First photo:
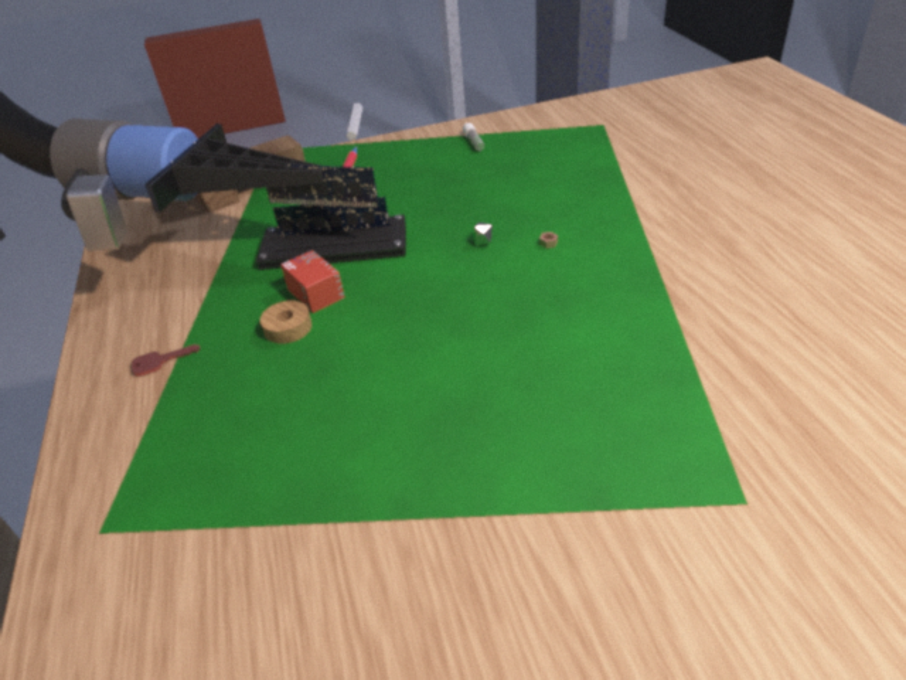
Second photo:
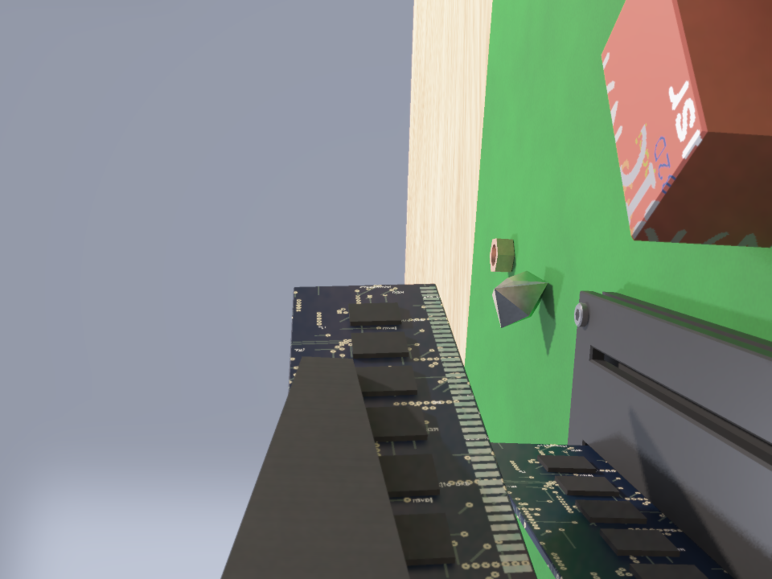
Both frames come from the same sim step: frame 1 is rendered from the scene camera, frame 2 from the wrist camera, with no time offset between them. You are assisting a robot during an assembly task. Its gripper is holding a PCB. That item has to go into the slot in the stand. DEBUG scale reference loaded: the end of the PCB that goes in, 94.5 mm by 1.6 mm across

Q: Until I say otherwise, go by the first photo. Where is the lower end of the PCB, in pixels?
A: [323, 204]
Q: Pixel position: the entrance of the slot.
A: [332, 244]
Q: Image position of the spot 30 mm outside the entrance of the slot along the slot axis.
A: [325, 213]
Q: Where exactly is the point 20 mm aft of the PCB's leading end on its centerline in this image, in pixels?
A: [318, 181]
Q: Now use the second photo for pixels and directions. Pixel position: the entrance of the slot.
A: [675, 402]
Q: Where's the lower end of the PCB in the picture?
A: [471, 391]
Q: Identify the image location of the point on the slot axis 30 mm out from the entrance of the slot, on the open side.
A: [513, 396]
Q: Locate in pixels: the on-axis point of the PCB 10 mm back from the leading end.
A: [416, 393]
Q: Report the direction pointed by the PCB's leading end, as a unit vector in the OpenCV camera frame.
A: [1.00, -0.02, 0.08]
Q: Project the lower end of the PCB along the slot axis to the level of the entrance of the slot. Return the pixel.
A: [675, 399]
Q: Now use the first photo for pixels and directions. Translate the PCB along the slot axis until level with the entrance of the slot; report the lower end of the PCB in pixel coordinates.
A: [332, 244]
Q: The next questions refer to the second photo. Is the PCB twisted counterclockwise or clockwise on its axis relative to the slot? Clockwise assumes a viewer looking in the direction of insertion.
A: Clockwise
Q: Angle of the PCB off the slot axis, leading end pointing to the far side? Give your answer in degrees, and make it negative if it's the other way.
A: -1
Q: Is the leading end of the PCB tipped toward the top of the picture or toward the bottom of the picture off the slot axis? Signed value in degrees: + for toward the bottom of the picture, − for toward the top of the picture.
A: -4
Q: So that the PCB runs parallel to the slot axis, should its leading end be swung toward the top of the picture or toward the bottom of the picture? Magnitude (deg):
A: Down, 4°
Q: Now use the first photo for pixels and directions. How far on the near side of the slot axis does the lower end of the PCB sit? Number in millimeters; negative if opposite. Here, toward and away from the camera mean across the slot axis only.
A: 0.5
